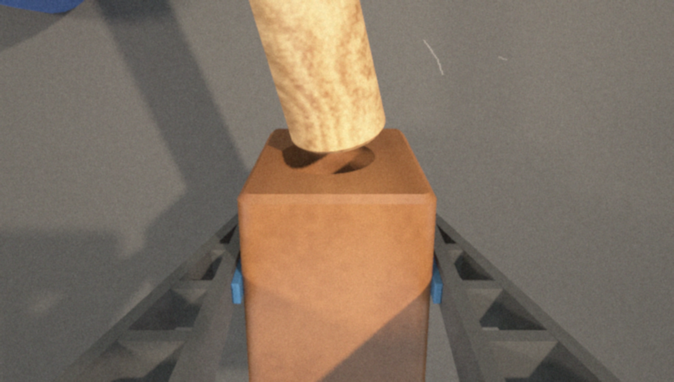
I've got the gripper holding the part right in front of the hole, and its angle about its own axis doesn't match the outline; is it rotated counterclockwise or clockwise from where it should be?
It's rotated 14° counterclockwise from where it should be.

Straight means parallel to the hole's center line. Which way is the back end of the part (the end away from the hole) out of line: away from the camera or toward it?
Toward it

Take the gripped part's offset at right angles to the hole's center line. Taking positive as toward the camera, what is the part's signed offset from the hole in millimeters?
-2.6 mm

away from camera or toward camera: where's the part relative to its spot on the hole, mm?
away from camera, 2.6 mm

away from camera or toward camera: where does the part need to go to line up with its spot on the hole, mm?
toward camera, 2.6 mm

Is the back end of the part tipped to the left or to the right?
left

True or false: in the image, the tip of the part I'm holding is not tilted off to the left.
True

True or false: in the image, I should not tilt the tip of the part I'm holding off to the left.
False

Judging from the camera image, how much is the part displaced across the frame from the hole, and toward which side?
3.1 mm toward the right
